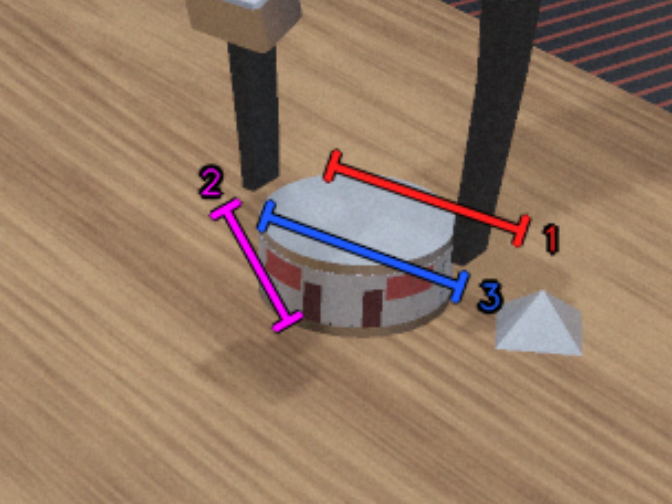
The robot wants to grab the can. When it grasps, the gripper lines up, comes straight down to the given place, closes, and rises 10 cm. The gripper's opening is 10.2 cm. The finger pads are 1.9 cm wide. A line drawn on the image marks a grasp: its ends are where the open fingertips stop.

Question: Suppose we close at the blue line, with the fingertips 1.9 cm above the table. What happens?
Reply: It's held firmly, and lifts cleanly.
